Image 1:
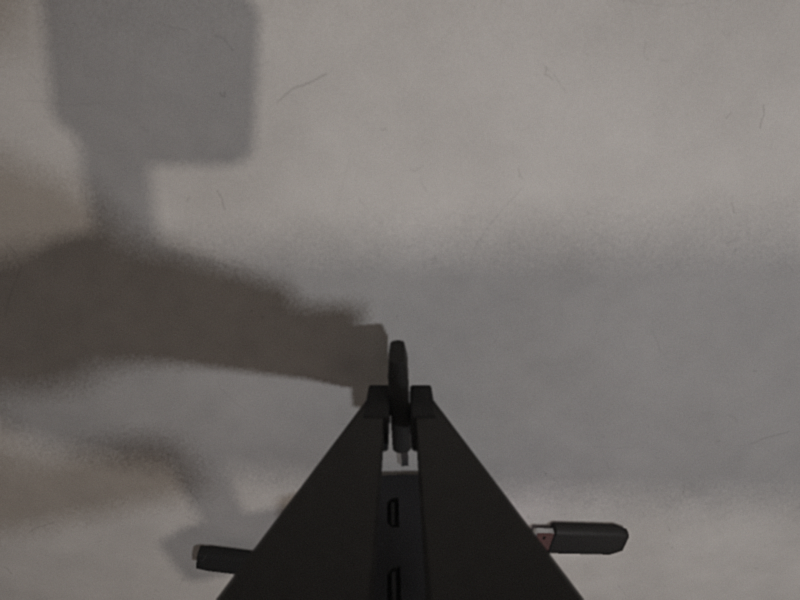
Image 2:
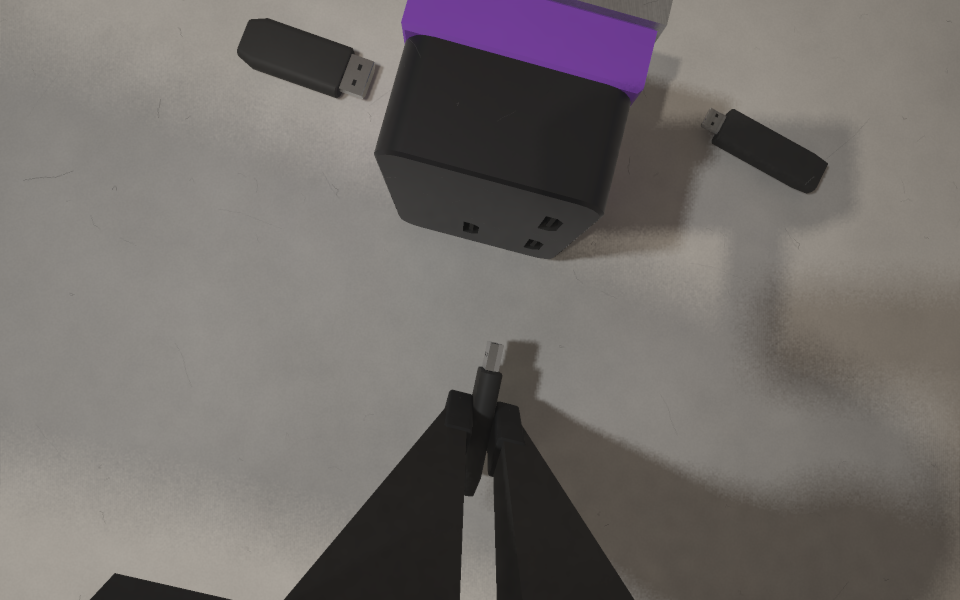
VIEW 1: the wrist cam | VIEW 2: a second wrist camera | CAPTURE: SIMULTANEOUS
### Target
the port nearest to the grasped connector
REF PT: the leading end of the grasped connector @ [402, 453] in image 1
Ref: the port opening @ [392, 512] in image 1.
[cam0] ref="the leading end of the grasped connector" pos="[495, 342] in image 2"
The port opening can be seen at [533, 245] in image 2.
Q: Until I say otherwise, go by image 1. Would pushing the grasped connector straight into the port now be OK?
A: No. Tilt the grasped connector's tail end 2 degrees right, pivoting on its tip. Shift the grasped connector 4 mm left and 1 mm towards the camera. Then push it straight in.
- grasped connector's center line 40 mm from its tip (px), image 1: [398, 369]
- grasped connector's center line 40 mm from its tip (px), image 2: [470, 464]
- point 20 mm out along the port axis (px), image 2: [519, 303]
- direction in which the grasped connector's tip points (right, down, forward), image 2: [0.21, -0.98, 0.05]
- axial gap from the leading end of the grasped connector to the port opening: 34 mm
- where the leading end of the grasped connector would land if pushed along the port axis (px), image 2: [521, 242]
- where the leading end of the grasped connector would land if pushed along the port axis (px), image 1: [402, 510]

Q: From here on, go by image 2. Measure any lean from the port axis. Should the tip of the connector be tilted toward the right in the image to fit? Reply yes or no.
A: yes

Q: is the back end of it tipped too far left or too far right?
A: right
